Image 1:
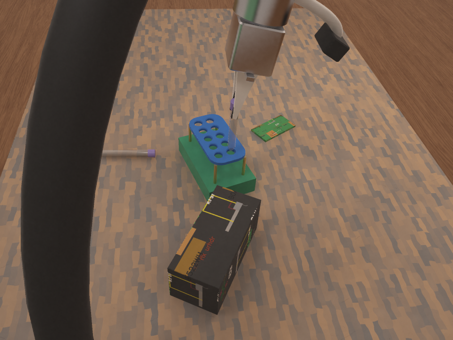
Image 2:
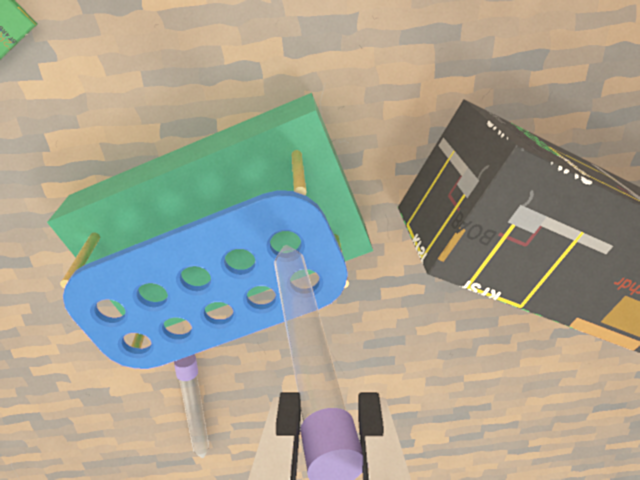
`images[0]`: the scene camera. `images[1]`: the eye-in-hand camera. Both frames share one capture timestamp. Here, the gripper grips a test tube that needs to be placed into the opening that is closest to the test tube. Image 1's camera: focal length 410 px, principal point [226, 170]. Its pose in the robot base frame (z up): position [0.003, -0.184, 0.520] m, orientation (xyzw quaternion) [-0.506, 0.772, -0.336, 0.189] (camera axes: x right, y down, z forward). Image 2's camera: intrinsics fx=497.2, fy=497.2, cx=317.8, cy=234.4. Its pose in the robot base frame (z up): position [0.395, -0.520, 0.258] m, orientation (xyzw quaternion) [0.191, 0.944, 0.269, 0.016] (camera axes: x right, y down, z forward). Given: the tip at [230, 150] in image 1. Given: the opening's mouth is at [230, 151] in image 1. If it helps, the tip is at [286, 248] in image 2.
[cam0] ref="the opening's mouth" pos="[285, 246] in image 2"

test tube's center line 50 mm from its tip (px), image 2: [303, 325]
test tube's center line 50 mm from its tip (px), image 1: [233, 128]
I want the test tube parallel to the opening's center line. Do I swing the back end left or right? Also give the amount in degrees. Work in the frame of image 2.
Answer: left, 6°
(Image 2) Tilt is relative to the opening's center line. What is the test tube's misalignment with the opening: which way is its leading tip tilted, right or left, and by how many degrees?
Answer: Left, 6 degrees
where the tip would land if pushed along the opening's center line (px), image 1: [230, 151]
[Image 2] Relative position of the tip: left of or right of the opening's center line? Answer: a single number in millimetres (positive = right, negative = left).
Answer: 0.2
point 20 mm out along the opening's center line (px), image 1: [231, 141]
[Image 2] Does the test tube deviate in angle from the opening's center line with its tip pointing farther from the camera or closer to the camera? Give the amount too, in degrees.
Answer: 0°
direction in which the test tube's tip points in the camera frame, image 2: [-0.17, -0.50, 0.85]
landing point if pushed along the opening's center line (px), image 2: [286, 246]
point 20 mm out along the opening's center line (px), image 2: [286, 273]
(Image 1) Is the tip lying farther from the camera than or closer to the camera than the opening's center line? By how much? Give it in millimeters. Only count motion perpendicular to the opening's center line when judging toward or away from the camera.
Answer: closer, 0.2 mm
